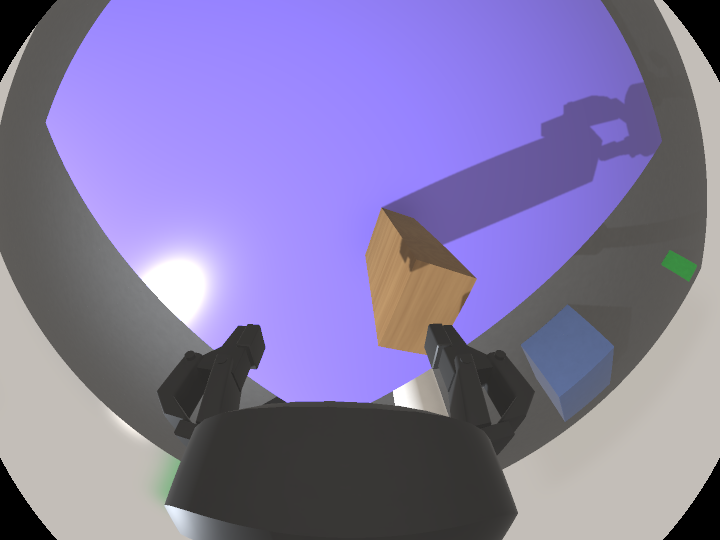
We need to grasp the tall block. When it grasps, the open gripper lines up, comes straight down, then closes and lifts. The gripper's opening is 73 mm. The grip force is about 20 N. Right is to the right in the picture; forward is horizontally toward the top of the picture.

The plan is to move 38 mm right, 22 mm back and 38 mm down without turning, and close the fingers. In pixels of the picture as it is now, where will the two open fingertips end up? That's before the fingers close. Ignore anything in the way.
(348, 326) and (462, 322)

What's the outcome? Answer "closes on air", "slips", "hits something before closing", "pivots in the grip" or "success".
slips

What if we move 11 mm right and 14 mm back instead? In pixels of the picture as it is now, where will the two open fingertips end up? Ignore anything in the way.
(290, 360) and (442, 357)

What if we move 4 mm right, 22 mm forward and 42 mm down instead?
(286, 257) and (418, 256)

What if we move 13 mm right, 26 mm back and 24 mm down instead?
(305, 347) and (430, 344)

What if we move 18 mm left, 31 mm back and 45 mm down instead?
(266, 330) and (376, 331)
